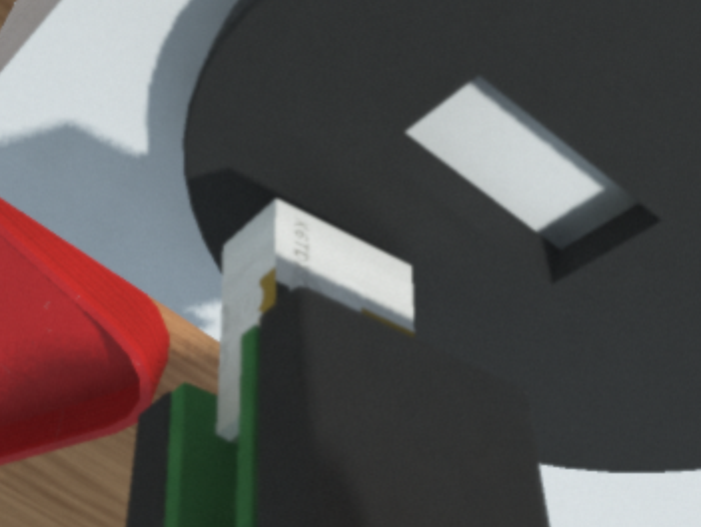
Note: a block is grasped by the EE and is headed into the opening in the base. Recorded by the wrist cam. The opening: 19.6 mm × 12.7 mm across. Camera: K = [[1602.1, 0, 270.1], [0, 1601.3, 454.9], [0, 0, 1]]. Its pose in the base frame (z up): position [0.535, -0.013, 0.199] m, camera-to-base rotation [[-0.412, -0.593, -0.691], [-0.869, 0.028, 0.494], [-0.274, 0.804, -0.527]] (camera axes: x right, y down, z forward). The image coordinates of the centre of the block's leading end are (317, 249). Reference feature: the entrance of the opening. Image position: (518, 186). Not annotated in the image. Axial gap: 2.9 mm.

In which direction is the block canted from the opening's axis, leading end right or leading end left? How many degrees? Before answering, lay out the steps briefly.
Leading end at (317, 249)
10 mm back along its center line: (318, 343)
If it were straight, that would be at (286, 338)
The difference has a component of 31.8 px right
At about 12.1 px/mm, that's 31.8 / 12.1 = 2.6 mm
Its back end leans asin(2.6 / 10) = 15° that way, so its leading end points left
Answer: 15° left

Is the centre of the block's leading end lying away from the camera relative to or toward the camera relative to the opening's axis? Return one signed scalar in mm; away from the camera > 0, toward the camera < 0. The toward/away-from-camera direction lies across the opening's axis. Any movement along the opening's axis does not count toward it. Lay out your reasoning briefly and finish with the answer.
Leading end at (317, 249), opening at (518, 186)
Gap along the axis ≈ 2.9 mm
Pushed straight in, it lands at (326, 225)
Its miss has a component of 91.9 px away from the camera
Scale that way ≈ 8.09 px/mm
Offset = 91.9 / 8.09 = 11.4 mm
Answer: 11.4

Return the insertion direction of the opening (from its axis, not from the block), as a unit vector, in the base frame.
[0.00, 0.00, -1.00]

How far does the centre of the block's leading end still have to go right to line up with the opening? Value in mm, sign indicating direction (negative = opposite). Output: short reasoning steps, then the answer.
Leading end at (317, 249), opening at (518, 186)
Gap along the axis ≈ 2.9 mm
Pushed straight in, it lands at (326, 225)
Its miss has a component of 171.3 px left
Scale that way ≈ 11.97 px/mm
Offset = 171.3 / 11.97 = 14.3 mm
Answer: 14.3

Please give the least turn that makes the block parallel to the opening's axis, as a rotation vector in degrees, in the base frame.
[-13, 7, 0]

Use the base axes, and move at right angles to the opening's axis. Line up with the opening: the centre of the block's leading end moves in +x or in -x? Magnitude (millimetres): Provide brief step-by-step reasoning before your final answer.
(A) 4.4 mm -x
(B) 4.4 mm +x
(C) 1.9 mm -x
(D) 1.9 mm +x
Move right ≈ 14.3 mm, along [-0.54, -0.84, 0.00]
Move away from the camera ≈ -11.4 mm, along [-0.84, 0.54, 0.00]
x: 14.3 × -0.54 + -11.4 × -0.84 = 1.9 mm
Answer: D

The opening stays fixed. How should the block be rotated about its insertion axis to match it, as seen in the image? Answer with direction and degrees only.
counterclockwise 2 degrees

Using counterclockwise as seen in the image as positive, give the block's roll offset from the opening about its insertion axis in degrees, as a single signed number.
-2

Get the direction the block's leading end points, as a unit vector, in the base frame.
[0.13, 0.23, -0.96]

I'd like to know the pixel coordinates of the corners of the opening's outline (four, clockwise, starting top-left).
(377, 154), (479, 75), (662, 220), (552, 284)

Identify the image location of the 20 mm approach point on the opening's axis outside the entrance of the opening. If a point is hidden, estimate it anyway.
(466, 380)

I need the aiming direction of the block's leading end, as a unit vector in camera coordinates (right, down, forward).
[0.01, -0.85, 0.53]

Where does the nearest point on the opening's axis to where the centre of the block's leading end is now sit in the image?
(511, 213)
